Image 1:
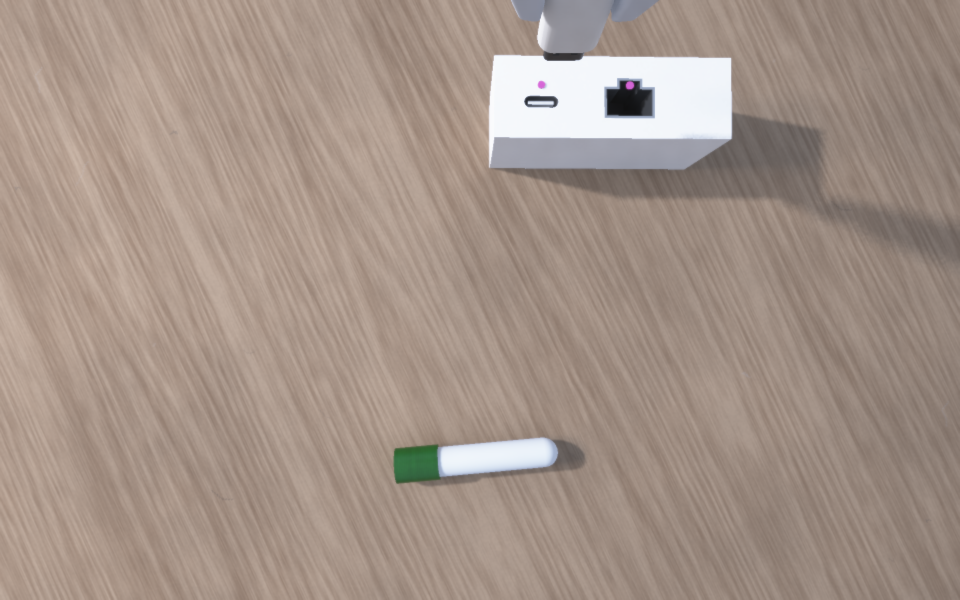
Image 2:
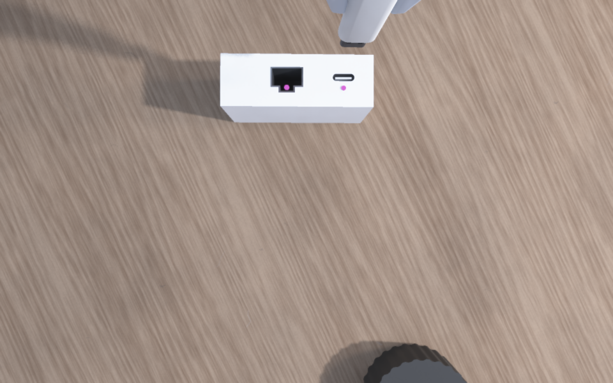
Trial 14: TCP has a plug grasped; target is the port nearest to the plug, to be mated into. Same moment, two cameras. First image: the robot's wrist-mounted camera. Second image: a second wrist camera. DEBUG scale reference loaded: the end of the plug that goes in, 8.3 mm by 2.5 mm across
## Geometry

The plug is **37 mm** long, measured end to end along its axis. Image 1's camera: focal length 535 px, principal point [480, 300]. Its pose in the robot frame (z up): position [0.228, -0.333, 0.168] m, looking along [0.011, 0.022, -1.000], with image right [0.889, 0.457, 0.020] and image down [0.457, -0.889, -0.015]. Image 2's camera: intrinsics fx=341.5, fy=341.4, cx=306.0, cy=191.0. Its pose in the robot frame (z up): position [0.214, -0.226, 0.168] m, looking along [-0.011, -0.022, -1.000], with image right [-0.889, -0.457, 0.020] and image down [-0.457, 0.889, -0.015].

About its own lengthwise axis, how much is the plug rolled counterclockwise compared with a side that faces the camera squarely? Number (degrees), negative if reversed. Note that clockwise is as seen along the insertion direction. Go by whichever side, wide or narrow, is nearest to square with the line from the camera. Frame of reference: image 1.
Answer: 16

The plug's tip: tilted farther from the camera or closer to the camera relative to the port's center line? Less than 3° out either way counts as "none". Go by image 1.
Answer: none

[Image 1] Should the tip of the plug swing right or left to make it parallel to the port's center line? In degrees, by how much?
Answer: Left, 2°

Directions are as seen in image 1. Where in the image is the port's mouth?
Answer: [541, 101]

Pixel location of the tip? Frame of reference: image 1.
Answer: [563, 55]

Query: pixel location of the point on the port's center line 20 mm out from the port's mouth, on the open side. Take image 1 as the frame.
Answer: [553, 66]

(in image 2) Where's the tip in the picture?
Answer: [352, 43]

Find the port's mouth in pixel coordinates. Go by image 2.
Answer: [343, 77]

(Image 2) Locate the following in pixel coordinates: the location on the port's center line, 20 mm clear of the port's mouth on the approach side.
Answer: [351, 57]

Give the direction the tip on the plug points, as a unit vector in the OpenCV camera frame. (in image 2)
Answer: [-0.07, 0.02, 1.00]

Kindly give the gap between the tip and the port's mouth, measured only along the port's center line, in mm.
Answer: 27.9 mm

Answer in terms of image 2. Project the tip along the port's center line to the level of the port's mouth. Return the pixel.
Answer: [341, 74]

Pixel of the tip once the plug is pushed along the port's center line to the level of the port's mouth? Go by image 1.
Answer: [544, 106]
